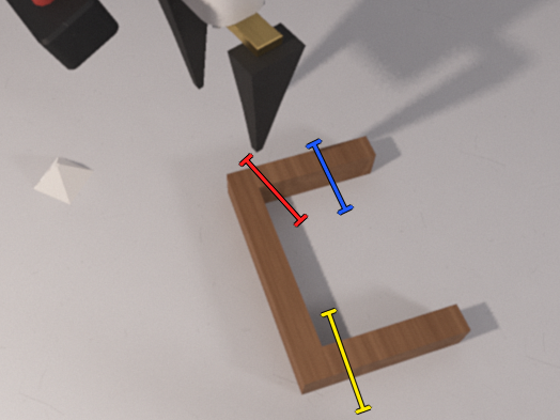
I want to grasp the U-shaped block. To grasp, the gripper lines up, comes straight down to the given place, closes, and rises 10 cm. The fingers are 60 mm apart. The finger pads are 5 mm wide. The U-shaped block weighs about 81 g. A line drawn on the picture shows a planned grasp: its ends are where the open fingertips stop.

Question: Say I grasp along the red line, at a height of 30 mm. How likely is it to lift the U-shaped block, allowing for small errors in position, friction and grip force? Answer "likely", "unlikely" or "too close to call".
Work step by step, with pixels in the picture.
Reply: Open fingertips: [246, 159] and [300, 220]
Way in: clear.
Between the pads: nothing. They close 6 mm short of it.
Answer: unlikely
